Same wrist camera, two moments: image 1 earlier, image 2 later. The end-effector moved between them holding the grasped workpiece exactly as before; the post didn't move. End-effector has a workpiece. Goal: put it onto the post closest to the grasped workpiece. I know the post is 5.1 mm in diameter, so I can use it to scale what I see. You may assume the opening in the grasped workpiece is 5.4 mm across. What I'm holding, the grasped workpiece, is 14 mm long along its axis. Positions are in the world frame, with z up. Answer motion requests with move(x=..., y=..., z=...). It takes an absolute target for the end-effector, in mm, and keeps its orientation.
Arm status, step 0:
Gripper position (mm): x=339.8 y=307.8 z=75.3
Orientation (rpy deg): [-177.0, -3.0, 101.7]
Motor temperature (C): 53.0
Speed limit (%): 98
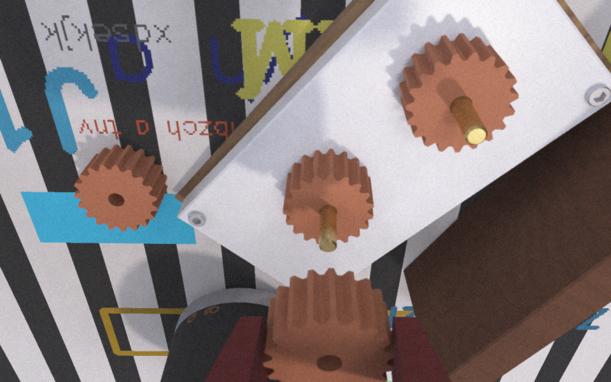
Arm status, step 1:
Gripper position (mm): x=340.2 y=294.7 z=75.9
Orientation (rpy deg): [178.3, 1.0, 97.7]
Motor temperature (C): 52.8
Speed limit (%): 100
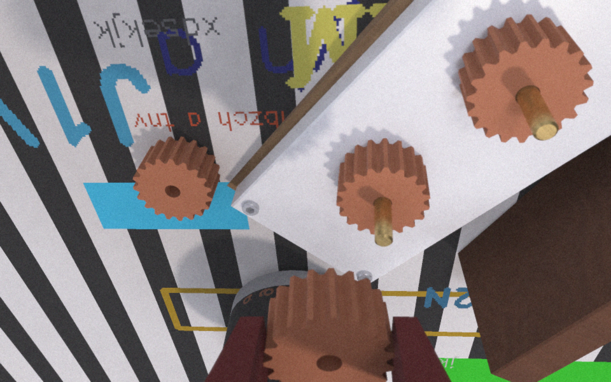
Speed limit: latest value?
100%
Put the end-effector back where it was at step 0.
move(x=339.8, y=307.8, z=75.3)
